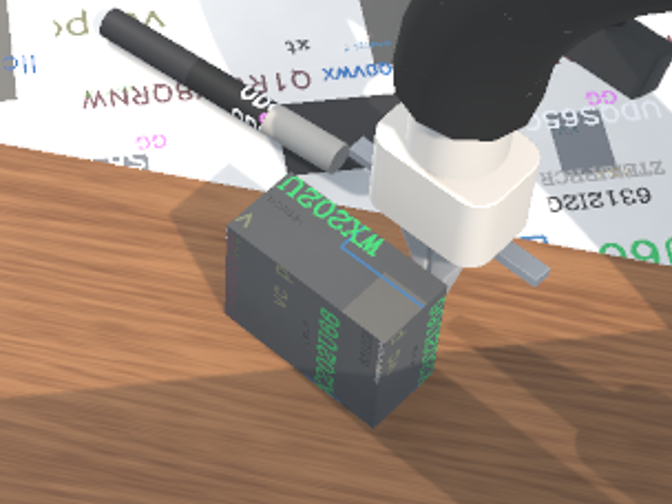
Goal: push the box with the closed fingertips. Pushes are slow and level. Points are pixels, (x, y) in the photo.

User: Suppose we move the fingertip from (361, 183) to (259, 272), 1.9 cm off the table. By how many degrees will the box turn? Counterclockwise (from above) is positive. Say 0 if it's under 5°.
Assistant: 33
